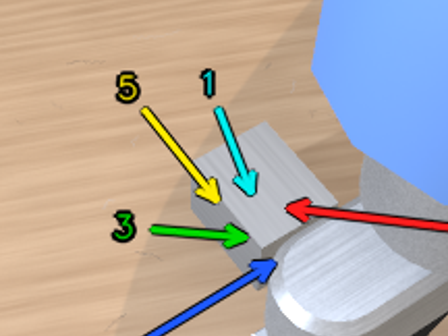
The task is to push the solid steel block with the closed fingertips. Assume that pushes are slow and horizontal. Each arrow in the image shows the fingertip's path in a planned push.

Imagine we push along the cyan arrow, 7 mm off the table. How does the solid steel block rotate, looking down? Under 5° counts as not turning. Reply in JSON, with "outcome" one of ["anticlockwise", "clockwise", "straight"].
{"outcome": "straight"}
